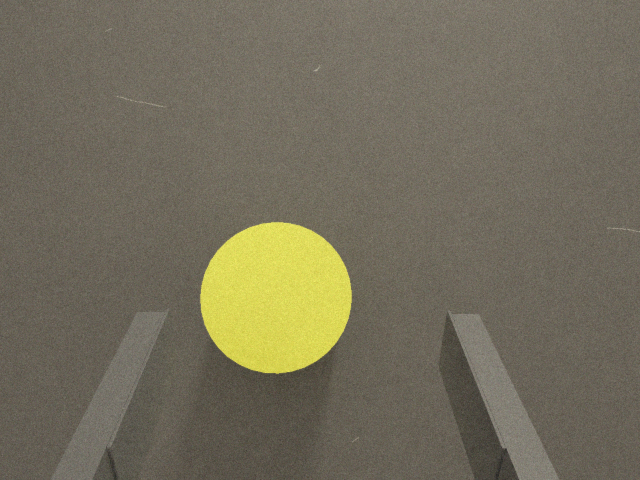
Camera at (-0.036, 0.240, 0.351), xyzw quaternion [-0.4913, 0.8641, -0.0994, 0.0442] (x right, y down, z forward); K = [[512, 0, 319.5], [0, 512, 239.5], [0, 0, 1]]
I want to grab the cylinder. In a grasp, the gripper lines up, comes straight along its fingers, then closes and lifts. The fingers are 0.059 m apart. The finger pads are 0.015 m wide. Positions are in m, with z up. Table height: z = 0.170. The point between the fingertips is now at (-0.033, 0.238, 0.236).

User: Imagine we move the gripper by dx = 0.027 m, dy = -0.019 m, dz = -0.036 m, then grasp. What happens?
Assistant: A finger hits the cylinder on the way in.
